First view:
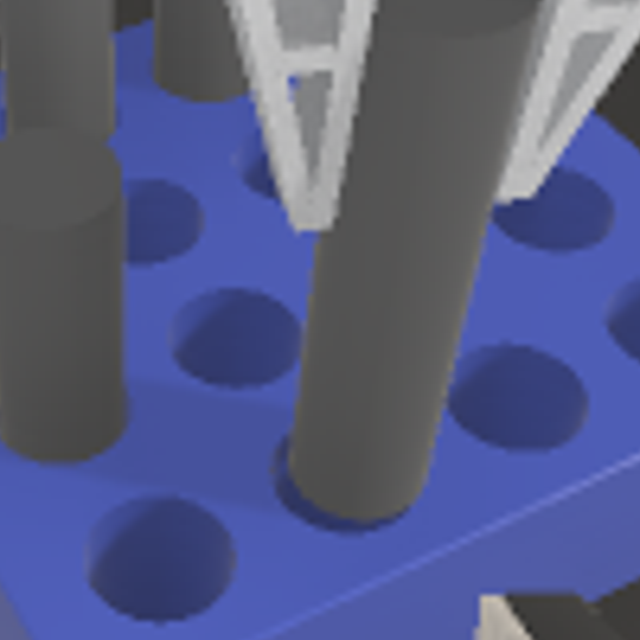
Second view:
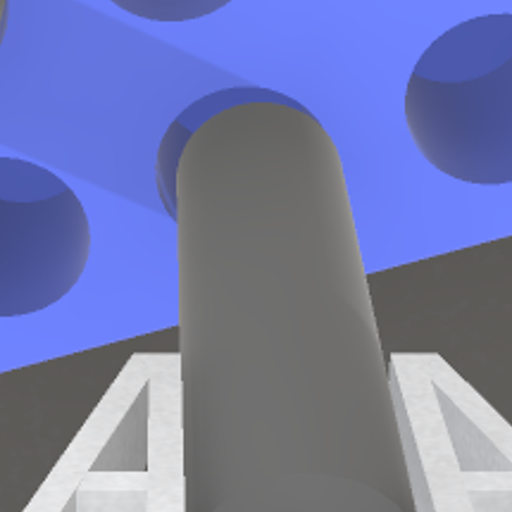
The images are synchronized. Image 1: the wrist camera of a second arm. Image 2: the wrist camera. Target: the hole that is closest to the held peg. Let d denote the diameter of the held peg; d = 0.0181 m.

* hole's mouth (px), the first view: [344, 473]
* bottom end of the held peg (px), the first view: [357, 464]
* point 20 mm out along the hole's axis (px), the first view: [361, 374]
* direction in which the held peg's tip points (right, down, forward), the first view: [0.04, 0.64, 0.77]
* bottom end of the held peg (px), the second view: [259, 179]
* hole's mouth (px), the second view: [244, 170]
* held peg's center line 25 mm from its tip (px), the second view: [271, 281]
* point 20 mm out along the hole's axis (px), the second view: [252, 249]
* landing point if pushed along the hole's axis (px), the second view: [258, 173]
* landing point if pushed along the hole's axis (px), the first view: [355, 473]
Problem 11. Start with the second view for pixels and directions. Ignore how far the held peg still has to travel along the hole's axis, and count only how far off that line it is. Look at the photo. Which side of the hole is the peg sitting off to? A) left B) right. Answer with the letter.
B
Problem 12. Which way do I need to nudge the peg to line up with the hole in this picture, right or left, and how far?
Left, 1.5 mm
